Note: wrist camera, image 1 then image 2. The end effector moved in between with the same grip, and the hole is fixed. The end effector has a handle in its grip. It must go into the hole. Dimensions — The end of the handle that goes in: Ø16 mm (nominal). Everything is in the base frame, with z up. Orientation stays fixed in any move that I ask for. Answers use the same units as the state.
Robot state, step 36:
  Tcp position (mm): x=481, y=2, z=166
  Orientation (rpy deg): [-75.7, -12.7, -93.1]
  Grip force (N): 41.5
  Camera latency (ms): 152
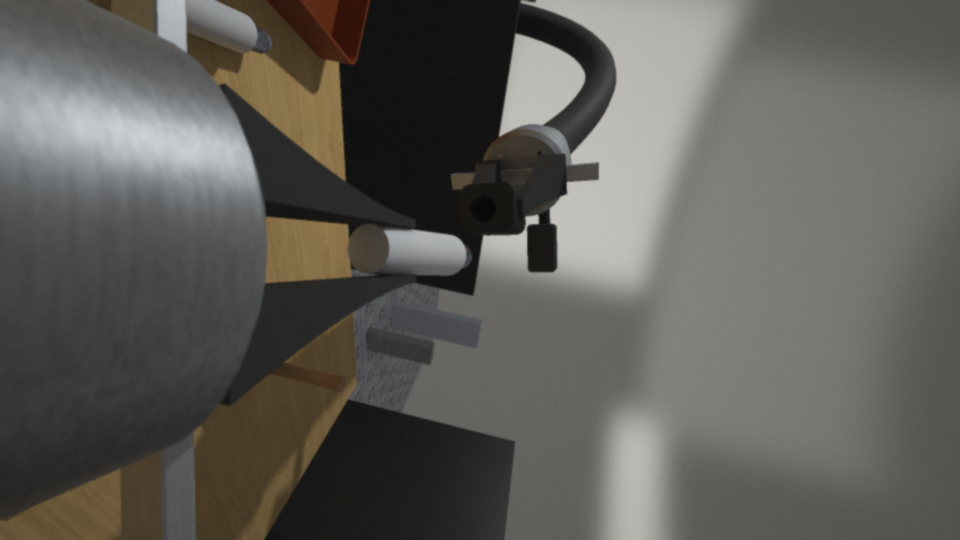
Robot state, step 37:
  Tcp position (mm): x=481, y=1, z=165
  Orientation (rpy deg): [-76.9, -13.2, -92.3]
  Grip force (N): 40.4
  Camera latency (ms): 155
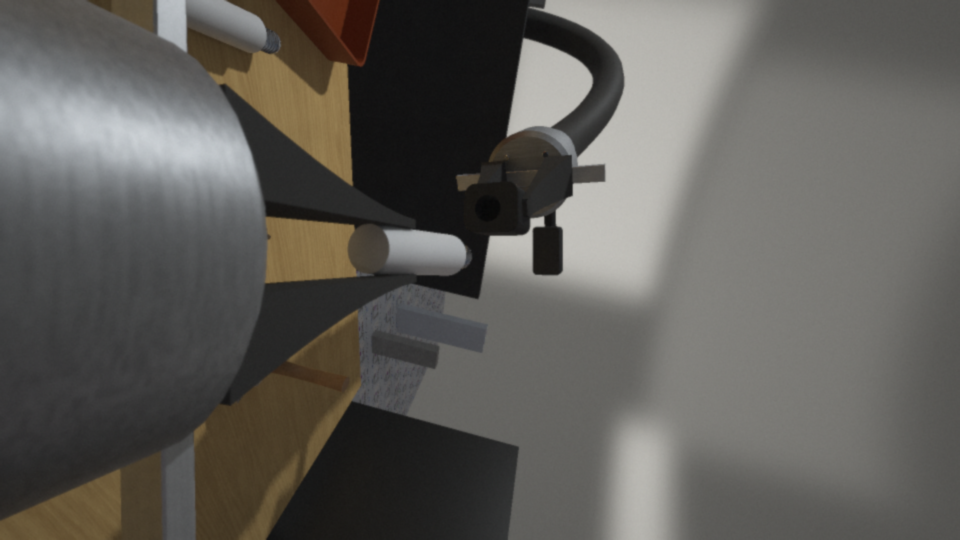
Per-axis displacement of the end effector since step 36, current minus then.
x=0, y=-1, z=-1
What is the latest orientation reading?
[-76.9, -13.2, -92.3]
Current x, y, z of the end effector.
x=481, y=1, z=165
